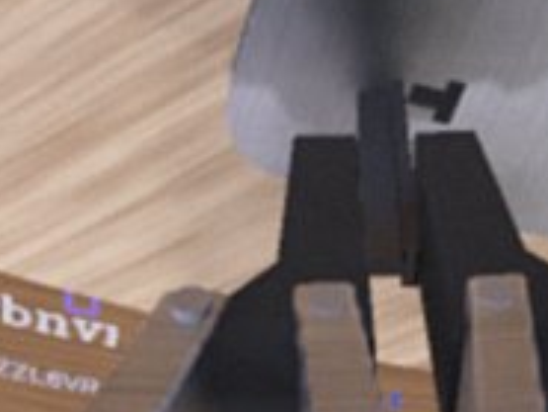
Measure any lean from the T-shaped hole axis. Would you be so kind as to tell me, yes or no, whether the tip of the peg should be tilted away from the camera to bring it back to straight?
Yes
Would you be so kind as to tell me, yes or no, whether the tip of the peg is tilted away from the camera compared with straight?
No
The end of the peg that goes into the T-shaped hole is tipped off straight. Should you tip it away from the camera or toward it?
away
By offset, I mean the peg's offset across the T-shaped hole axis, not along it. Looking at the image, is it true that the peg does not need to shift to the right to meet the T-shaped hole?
No
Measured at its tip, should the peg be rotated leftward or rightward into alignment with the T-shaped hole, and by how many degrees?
Leftward, 2°
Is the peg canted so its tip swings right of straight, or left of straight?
Right
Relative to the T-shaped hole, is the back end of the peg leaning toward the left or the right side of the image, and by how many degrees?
Toward the left side, 2 degrees
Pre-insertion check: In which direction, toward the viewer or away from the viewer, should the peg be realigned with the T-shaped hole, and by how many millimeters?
Away from the viewer, 2 mm
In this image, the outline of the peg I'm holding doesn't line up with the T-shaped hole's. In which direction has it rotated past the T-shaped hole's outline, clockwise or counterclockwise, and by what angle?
Counterclockwise, 18°.
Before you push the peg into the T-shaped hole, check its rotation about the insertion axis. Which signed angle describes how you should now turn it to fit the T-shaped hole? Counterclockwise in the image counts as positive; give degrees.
-18°
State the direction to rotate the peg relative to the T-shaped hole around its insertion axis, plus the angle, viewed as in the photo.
clockwise, 18°
